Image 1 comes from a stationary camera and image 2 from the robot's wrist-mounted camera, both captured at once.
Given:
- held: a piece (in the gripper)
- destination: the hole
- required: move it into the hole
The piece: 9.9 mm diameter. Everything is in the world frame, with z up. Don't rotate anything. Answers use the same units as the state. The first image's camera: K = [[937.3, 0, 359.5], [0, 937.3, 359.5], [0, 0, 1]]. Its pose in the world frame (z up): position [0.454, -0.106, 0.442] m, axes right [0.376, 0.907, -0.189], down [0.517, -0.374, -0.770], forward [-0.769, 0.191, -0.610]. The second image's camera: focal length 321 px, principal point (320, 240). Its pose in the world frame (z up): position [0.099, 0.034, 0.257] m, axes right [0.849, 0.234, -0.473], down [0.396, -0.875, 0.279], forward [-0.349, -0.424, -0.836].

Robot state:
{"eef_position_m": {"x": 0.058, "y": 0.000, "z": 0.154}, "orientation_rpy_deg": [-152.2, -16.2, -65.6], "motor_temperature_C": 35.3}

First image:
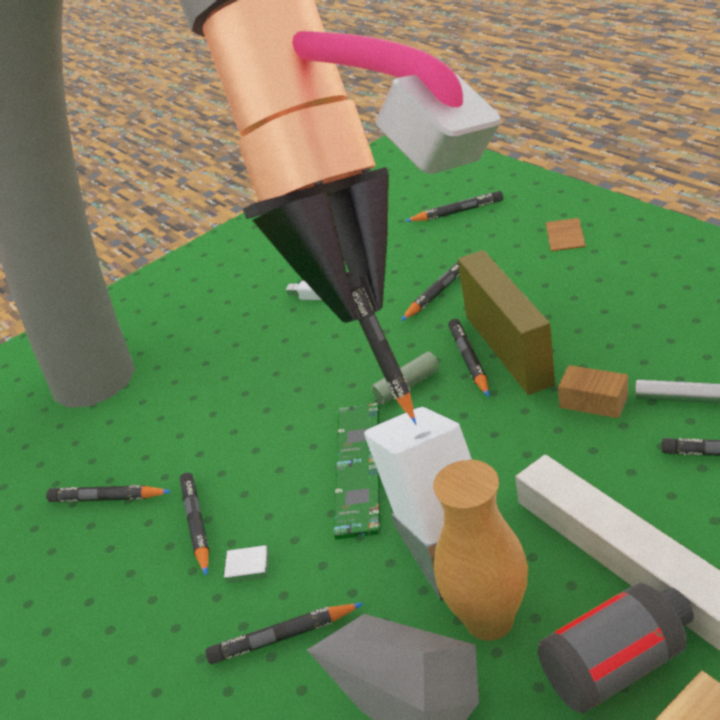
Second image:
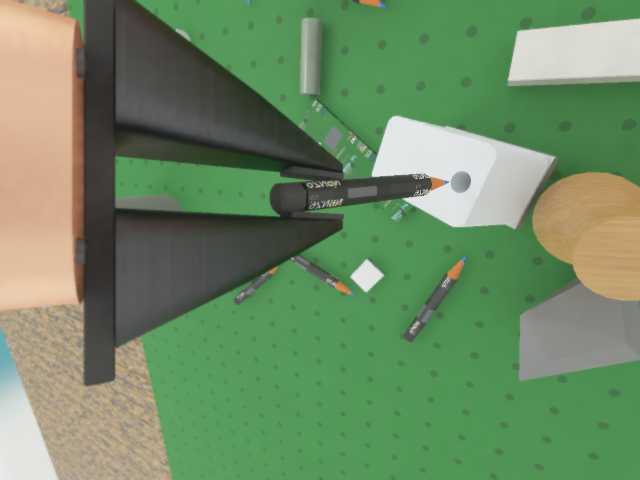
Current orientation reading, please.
[-152.2, -16.2, -65.6]
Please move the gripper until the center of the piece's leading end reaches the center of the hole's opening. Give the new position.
{"x": 0.063, "y": 0.001, "z": 0.150}
